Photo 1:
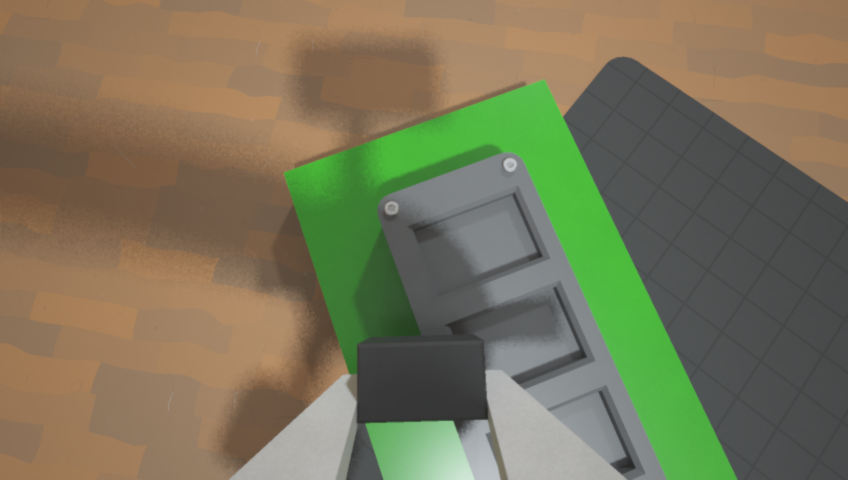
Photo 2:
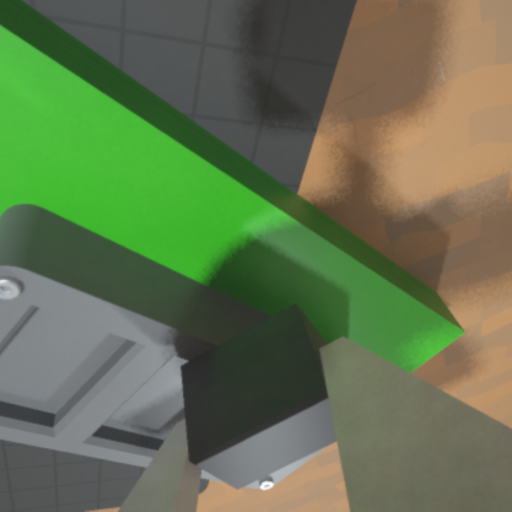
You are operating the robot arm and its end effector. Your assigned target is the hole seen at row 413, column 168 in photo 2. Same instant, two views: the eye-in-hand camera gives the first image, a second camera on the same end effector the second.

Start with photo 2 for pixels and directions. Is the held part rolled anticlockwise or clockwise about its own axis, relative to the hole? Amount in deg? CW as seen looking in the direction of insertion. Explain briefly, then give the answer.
Across its leading end, its midline runs from (204, 378) to (308, 323)
Matched to the hole, that would run from (217, 385) to (297, 314)
So it's rolled about 19° clockwise
Answer: Clockwise, 19°
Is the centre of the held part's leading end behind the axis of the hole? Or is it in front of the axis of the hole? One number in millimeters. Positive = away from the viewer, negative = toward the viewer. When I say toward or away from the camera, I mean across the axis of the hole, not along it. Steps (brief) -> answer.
Photo 2: leading end at (255, 351), hole at (168, 413)
Photo 1: leading end at (422, 366), hole at (519, 342)
Let g be the gap along the axis, d the offset away from photo 2's camera, and s the offset to the right in photo 2
s ≈ 25.5 mm
In photo 2 it looks -12.0 mm out along the axis: 0.85 g + 0.52 d - 0.05 s = -12.0
In photo 1 it looks 18.5 mm across the axis (down is positive): -1.0 d - 0.08 s = 18.5
Solving: g = -0.1 mm, d = -20.5 mm
Answer: -20.5
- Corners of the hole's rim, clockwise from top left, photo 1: (450, 327), (557, 286), (589, 358), (478, 402)
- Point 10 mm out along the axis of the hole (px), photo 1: (526, 345)
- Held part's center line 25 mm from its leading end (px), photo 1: (421, 381)
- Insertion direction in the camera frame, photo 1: [0.01, 0.18, 0.98]
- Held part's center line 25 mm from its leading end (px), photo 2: (278, 442)
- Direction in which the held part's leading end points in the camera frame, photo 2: [-0.22, -0.58, 0.78]
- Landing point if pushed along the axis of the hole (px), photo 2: (255, 350)
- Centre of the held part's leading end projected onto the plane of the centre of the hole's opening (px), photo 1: (422, 366)
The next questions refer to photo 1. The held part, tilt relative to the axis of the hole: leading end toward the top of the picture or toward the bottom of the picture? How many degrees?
0°
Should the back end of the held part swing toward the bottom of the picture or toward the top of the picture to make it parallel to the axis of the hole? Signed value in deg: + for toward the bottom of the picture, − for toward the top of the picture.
0
